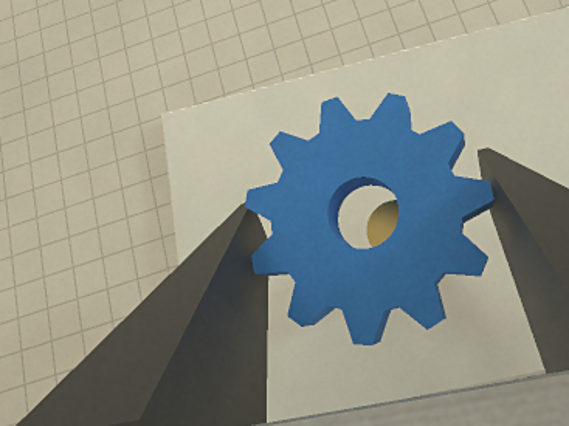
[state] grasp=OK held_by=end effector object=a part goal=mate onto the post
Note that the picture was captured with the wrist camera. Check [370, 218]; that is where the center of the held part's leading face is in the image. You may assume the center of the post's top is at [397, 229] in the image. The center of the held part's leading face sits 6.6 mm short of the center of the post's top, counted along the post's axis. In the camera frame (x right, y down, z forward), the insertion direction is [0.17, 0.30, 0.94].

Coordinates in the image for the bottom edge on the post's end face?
[398, 260]
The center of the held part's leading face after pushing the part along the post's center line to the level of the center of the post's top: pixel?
[373, 224]
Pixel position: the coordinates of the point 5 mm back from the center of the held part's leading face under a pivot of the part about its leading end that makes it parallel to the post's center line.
[368, 213]
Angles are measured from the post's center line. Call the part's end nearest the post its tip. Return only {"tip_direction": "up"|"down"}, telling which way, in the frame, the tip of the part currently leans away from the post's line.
{"tip_direction": "up"}
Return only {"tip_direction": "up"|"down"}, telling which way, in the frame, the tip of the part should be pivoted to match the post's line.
{"tip_direction": "down"}
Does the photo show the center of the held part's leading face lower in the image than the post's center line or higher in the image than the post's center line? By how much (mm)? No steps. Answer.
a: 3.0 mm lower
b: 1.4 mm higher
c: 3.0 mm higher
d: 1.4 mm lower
b
